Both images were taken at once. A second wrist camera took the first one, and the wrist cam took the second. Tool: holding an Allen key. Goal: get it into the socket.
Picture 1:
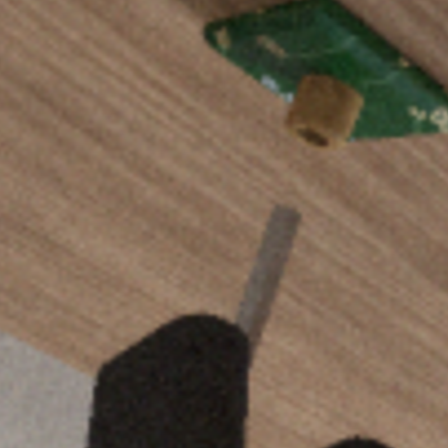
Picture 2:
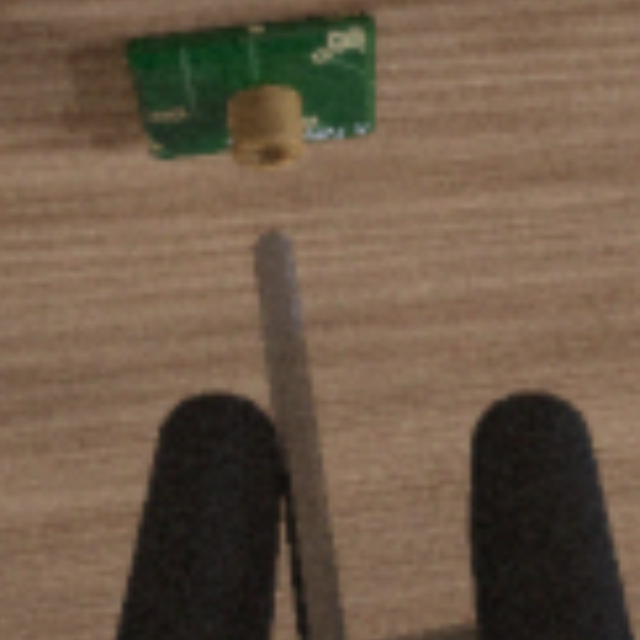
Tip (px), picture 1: (287, 211)
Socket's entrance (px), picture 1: (312, 137)
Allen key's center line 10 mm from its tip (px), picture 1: (254, 309)
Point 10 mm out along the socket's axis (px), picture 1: (273, 232)
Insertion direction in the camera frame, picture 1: [0.39, -0.92, 0.05]
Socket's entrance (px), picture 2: (268, 156)
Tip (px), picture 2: (271, 240)
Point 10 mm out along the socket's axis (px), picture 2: (279, 270)
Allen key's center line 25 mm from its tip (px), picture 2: (313, 572)
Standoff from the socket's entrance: 8 mm
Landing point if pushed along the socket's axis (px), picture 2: (263, 148)
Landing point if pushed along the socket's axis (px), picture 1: (319, 134)
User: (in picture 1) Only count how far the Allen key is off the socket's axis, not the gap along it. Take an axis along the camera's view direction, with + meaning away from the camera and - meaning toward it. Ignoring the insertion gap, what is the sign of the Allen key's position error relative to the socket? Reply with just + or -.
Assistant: -
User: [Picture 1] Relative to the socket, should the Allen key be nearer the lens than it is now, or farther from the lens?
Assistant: Farther
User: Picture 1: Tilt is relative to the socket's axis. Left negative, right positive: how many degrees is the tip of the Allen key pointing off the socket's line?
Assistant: -4°
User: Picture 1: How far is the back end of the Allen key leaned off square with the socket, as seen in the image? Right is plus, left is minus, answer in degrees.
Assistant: 4°
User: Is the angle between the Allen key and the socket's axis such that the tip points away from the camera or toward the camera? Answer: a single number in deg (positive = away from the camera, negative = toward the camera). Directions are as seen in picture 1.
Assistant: 2
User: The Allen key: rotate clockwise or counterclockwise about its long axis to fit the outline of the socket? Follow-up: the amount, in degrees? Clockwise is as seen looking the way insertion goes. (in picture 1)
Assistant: Unclear from this view: somewhere between 22 degrees clockwise and 26 degrees counterclockwise. A closer look or another angle would help.
